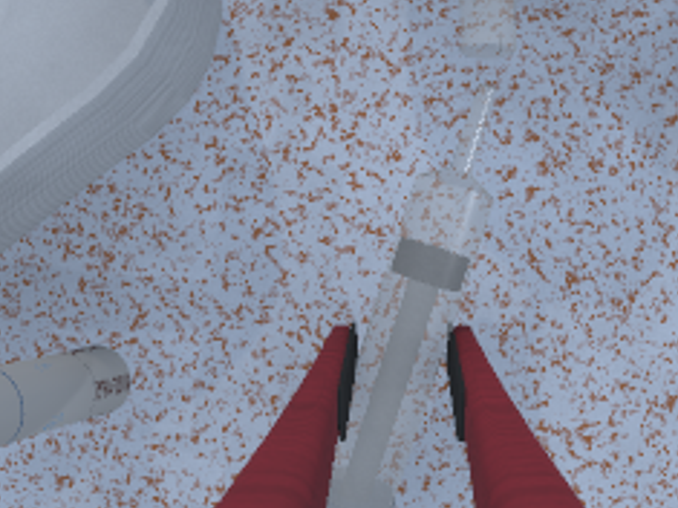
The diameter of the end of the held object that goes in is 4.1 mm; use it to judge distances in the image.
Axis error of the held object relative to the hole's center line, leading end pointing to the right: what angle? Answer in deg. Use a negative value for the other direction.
18.2
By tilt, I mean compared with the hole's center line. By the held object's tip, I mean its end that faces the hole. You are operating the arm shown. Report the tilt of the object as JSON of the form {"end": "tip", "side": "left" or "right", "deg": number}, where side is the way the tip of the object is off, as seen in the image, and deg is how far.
{"end": "tip", "side": "right", "deg": 18.2}
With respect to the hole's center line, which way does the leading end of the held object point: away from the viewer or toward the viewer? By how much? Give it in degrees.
Toward, 6.0 degrees
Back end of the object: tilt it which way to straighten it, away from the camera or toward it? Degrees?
Toward the camera, 6.0°
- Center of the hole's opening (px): (488, 51)
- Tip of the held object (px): (487, 86)
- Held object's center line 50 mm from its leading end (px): (403, 348)
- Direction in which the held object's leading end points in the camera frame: [0.31, -0.95, -0.05]
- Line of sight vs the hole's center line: 72.7 degrees
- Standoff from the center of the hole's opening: 6.6 mm
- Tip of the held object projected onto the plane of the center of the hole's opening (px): (487, 51)
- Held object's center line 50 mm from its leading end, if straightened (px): (488, 366)
